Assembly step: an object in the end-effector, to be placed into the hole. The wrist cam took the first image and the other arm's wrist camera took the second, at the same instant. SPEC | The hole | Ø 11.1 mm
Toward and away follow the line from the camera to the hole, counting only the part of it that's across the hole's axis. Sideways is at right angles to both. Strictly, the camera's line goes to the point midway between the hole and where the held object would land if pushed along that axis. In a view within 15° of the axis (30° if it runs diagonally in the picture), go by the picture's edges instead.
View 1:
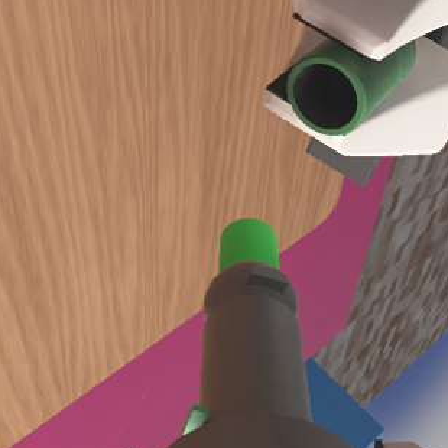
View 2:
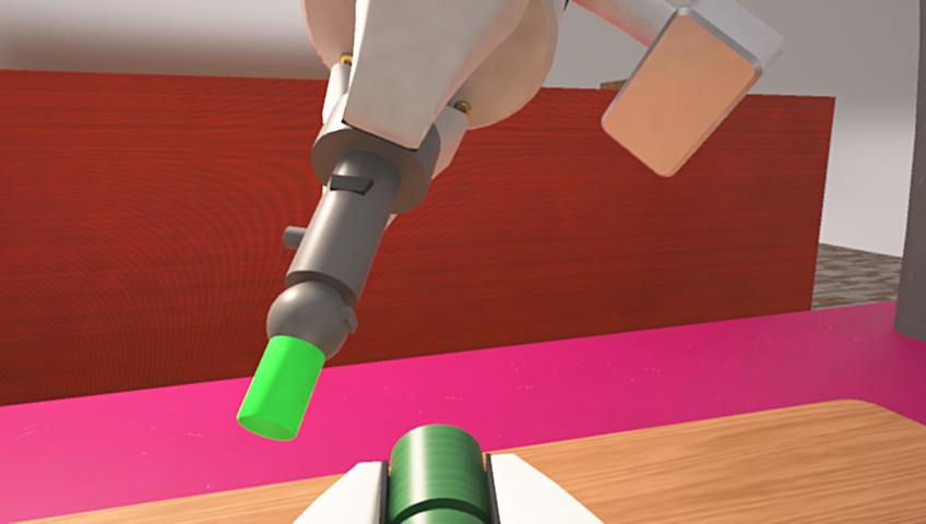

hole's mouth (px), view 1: (324, 97)
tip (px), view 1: (248, 241)
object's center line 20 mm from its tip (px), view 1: (250, 309)
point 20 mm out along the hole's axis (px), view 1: (262, 153)
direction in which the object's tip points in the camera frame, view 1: [-0.05, -0.46, 0.88]
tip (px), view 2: (265, 428)
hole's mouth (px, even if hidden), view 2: (436, 458)
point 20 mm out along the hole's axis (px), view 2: (433, 376)
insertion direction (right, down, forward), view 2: [0.06, 0.45, -0.89]
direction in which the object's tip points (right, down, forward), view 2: [-0.21, 0.79, -0.57]
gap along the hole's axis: 8.8 mm
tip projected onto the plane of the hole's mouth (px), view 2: (253, 469)
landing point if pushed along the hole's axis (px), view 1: (273, 215)
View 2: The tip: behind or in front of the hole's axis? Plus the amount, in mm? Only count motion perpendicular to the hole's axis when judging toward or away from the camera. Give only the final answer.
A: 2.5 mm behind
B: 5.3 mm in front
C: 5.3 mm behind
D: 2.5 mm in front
C
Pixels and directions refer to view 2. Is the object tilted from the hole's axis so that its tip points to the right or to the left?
left
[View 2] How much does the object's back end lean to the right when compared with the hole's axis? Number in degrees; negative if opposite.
10
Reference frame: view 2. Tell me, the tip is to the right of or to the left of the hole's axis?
left
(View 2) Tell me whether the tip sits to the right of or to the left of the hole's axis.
left
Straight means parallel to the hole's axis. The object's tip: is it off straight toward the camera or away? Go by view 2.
Away, by 30°.
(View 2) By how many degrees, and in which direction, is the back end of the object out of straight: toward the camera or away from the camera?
30°, toward the camera
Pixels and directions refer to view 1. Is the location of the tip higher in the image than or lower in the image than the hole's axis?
lower
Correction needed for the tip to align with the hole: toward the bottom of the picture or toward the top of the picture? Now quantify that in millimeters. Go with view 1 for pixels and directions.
8.1 mm up
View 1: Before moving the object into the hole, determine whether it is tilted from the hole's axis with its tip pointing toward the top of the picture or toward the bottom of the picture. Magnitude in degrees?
20 deg up
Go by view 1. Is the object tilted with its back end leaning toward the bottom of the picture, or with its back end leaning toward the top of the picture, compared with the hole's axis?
down
